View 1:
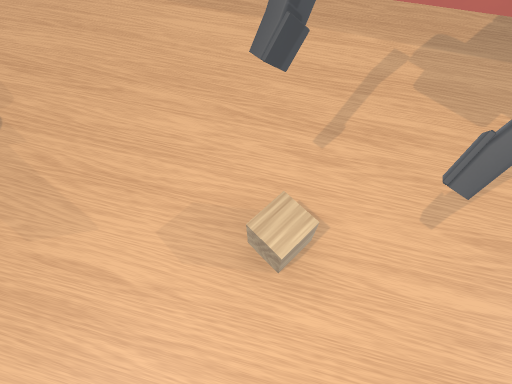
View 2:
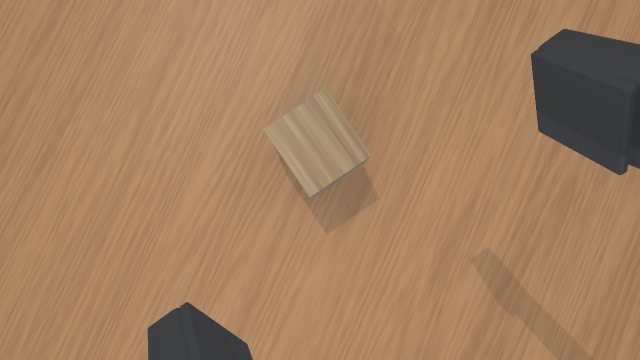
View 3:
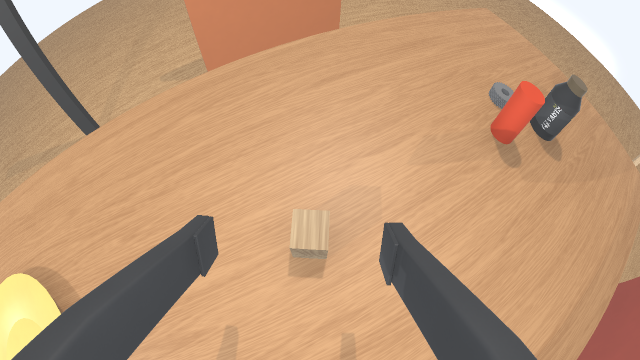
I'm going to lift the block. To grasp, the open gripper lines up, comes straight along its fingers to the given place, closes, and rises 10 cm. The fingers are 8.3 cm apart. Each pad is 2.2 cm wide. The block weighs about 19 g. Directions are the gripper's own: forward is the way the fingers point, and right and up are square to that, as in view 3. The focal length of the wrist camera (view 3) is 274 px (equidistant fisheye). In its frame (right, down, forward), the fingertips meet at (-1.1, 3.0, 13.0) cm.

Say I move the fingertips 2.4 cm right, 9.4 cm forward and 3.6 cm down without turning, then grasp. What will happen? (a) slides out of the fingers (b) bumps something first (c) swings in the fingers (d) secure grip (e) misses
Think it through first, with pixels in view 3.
Open fingertips: (286, 221) and (382, 224)
Their height above the table: 1.5 cm
Way in: clear.
The fingers overlap it by 3.4 cm from their tips.
Width at the pads: 2.8 cm
Once gripped, the pads press on it head-on.
Weight: about 19 g
Center of mass: (310, 235)
The pads can hold that.
Answer: d
